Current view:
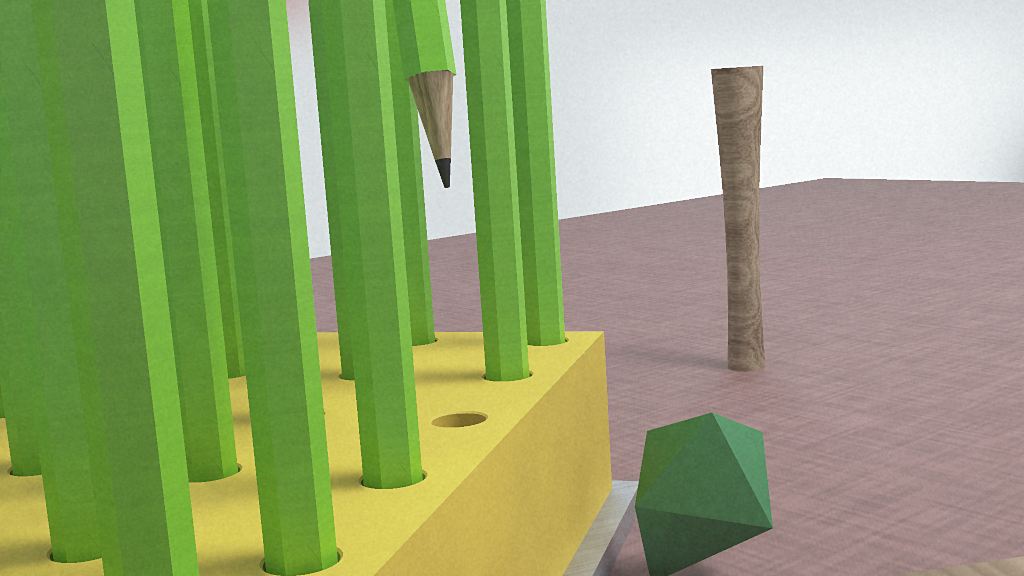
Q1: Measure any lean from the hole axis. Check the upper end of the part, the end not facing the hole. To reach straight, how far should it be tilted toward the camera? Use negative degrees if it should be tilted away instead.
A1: 13°

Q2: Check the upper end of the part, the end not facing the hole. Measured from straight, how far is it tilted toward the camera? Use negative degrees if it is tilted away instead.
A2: -13°

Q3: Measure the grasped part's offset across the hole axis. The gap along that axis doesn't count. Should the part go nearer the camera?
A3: No

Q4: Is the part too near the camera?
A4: Yes

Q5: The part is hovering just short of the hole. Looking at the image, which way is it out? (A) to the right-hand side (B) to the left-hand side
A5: A

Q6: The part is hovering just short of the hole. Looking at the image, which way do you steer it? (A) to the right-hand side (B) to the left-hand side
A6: B

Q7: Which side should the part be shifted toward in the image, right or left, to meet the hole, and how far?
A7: Left, 1.0 mm

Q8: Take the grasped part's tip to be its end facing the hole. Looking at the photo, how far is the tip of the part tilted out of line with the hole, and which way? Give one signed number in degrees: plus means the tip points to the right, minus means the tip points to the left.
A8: 4°

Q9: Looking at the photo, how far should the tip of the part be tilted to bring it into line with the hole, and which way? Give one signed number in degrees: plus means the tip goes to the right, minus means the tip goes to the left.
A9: -4°

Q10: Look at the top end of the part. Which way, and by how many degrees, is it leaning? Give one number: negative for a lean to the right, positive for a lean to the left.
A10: +4°
